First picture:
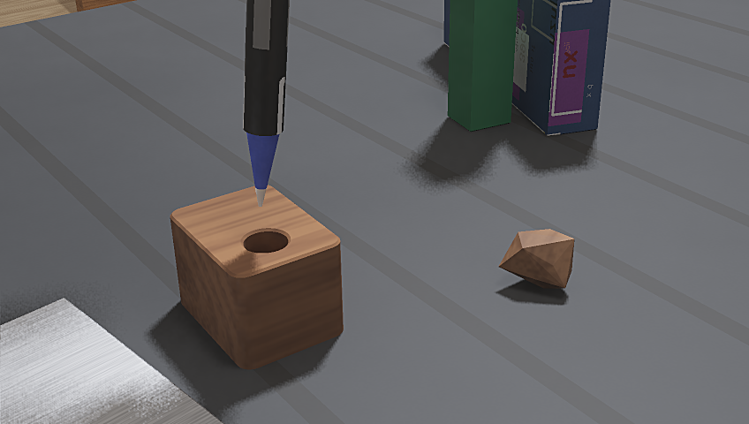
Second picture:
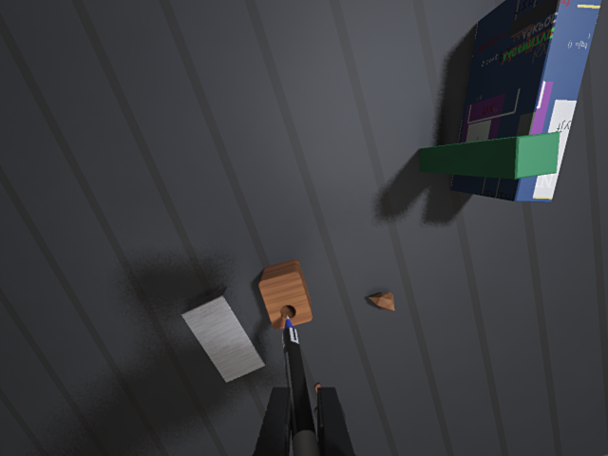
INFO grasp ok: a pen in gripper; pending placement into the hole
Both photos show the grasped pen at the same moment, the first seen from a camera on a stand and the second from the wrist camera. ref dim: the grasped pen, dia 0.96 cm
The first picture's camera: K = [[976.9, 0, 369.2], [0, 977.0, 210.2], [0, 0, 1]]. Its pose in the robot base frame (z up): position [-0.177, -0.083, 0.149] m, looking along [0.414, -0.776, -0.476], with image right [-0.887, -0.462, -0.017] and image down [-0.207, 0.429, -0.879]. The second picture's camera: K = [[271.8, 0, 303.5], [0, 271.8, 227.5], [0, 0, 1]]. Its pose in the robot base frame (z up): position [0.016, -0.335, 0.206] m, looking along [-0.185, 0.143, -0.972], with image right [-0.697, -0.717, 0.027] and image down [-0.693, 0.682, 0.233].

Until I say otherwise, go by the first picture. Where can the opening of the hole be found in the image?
x=265, y=240
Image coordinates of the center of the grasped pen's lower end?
x=260, y=205
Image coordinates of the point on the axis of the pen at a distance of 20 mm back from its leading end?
x=263, y=130
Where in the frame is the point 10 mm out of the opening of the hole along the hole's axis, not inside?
x=262, y=204
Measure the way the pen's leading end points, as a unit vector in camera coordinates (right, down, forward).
[-0.08, 0.89, 0.44]
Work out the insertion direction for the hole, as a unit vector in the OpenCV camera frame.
[0.02, 0.88, 0.48]
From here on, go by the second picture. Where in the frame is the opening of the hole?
x=288, y=312
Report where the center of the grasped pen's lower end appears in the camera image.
x=287, y=316
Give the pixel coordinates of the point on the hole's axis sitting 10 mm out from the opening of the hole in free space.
x=287, y=320
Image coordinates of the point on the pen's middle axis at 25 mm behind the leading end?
x=290, y=338
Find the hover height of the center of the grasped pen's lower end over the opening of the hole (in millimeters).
8.7
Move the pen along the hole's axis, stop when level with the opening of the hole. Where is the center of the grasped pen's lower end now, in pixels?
x=287, y=310
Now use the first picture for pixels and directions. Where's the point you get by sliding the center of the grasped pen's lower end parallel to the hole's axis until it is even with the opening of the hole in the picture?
x=262, y=236
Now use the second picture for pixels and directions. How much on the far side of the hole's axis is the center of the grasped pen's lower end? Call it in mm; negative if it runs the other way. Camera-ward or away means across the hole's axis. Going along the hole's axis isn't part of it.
-2.1
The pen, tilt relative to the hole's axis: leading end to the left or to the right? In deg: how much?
6° left
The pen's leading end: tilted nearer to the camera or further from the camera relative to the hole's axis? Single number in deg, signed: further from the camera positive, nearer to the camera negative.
1
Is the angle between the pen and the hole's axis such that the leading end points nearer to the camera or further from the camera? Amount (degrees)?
1° further
